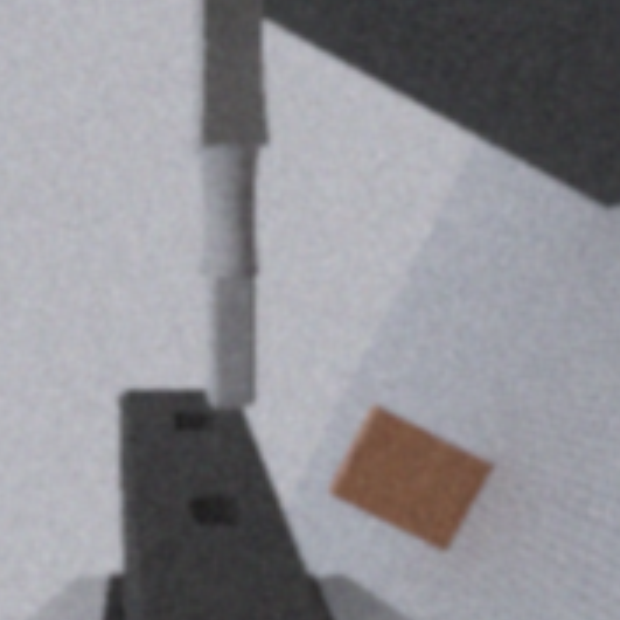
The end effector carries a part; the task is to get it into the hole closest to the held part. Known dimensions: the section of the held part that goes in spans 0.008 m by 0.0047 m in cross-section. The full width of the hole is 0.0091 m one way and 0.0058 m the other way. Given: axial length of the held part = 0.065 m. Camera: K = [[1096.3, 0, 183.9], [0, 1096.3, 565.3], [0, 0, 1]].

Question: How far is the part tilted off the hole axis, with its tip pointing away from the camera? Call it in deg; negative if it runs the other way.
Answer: -7

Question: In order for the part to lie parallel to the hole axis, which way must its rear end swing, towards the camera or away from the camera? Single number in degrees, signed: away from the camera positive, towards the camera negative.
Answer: -7

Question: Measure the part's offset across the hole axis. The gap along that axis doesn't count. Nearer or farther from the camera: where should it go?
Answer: nearer

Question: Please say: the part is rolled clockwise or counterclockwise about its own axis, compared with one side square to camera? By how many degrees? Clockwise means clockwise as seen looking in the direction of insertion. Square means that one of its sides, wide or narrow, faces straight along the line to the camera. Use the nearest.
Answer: counterclockwise, 7 degrees

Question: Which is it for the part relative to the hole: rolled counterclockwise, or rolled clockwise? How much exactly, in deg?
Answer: counterclockwise, 1 degree

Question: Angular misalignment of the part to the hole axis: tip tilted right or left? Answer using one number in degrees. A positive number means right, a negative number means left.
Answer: 2

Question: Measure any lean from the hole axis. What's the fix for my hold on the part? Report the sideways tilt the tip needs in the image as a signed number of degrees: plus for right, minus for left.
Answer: -2°
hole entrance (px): (217,509)
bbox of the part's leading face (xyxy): [206, 395, 256, 408]
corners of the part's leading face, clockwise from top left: (206,397), (246,395), (256,406), (213,408)
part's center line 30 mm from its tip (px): (228,113)
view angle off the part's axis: 81 degrees
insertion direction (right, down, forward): [-0.01, 0.91, 0.42]
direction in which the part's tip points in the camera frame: [0.02, 0.95, 0.30]
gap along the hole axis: 11.8 mm
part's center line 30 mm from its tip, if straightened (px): (237,112)
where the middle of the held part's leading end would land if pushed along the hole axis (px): (228,499)
